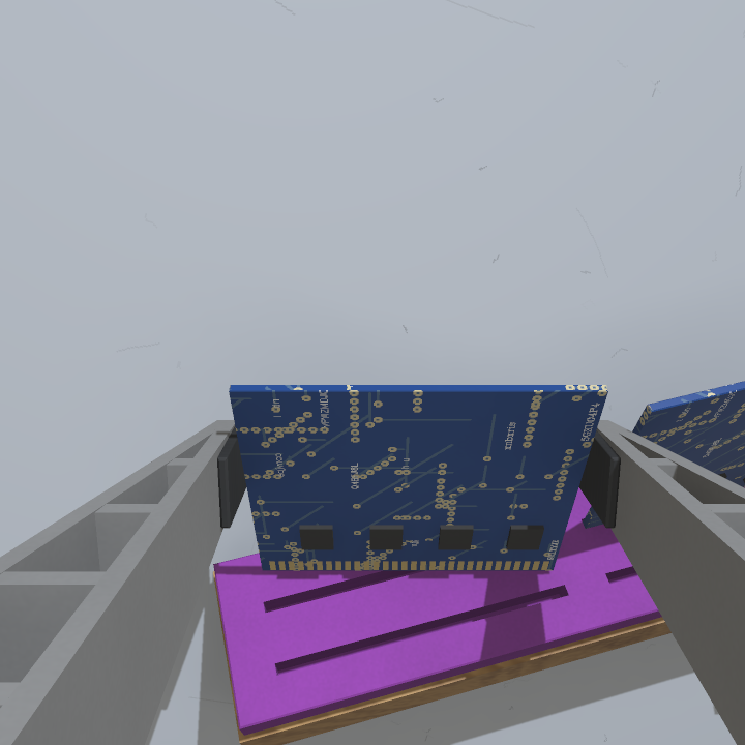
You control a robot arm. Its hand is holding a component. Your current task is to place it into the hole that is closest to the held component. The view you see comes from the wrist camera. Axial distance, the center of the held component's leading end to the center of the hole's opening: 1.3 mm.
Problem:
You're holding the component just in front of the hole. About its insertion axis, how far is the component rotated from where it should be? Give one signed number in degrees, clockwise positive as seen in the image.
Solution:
+14.9°

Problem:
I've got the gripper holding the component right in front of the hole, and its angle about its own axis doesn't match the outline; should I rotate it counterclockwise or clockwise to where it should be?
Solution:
Rotate it 14.9° counterclockwise.

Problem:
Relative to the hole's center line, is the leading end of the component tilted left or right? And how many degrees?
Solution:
Right, 1.1°

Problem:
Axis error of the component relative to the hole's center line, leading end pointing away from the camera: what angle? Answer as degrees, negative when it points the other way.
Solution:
-11.2
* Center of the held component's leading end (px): (407, 568)
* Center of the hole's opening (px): (407, 569)
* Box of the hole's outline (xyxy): [264, 529, 544, 612]
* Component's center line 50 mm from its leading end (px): (416, 411)
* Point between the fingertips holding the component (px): (412, 451)
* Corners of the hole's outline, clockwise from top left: (264, 601), (540, 529), (544, 539), (266, 612)
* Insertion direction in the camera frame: [0.00, 0.56, 0.83]
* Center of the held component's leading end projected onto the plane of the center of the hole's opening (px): (407, 570)
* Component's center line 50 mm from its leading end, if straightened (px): (417, 460)
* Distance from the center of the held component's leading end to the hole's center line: 0.1 mm
